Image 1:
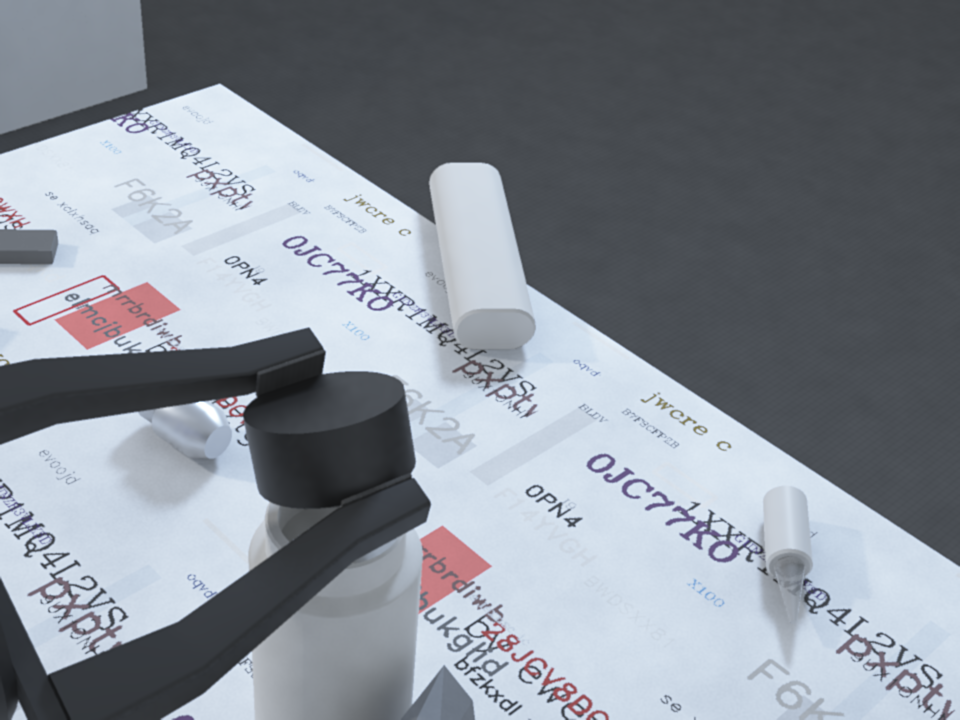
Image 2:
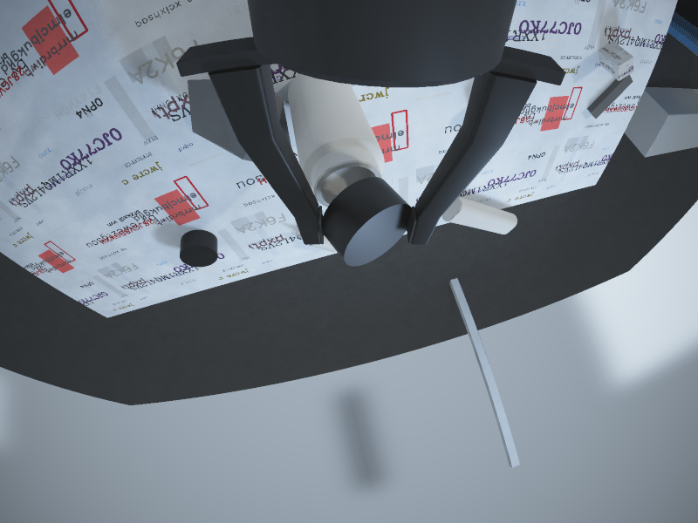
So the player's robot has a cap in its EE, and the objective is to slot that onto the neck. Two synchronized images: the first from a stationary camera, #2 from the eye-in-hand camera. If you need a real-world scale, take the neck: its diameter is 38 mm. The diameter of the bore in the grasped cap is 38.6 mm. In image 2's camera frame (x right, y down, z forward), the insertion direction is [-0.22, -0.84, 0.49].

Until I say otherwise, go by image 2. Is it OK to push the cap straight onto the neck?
No. Tilt the cap's back end 21° left and 5° closer to the camera, pivoting on its leading end. Then guide it straight on.
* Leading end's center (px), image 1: (337, 473)
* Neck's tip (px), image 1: (336, 515)
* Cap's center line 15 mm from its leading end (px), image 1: (327, 420)
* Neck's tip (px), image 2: (349, 187)
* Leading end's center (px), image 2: (355, 209)
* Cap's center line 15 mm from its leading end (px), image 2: (373, 228)
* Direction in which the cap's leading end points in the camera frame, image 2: [-0.56, -0.72, 0.41]
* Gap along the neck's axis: 15 mm
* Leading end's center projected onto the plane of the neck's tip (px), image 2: (349, 187)
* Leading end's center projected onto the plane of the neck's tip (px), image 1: (336, 515)
